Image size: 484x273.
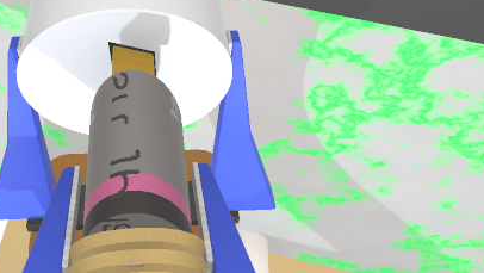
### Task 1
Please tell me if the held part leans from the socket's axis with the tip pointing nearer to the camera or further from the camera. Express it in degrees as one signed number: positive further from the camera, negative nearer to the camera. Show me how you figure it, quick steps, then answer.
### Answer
If it were straight, the held part would be seen about 55° from end-on
It's seen about 55° from end-on
Its back end leans 55 - 55 = 0°
So: 0

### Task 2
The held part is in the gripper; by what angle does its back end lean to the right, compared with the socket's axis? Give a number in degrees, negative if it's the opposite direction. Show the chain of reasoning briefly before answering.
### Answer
Tip at x=136, y=76
30 mm back along its center line: x=137, y=178
If it were straight, that would be at x=137, y=178
The difference has a component of 0.1 px to the right
At about 4.04 px/mm, that's 0.1 / 4.04 = 0.0 mm
Its back end leans asin(0.0 / 30) = 0° that way
So: 0

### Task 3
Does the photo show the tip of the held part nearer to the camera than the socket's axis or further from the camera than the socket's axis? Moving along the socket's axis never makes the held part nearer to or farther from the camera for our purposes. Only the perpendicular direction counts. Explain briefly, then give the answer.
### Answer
Tip at x=136, y=76, socket at x=135, y=76
Gap along the axis ≈ 2.3 mm
Pushed straight in, it lands at x=136, y=69
Its miss has a component of 6.3 px nearer to the camera
Scale that way ≈ 2.0 px/mm
Offset = 6.3 / 2.0 = 3.2 mm
So: Nearer

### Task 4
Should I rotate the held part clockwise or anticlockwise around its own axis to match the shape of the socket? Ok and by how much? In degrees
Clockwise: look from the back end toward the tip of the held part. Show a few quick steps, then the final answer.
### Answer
Across its tip, its midline runs from x=118, y=77 to x=153, y=75
Matched to the socket, that would run from x=118, y=77 to x=153, y=75
So it's rolled about 0°
So: 0 deg
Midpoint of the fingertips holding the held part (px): x=136, y=172
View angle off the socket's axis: 55 deg
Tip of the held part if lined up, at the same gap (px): x=135, y=82
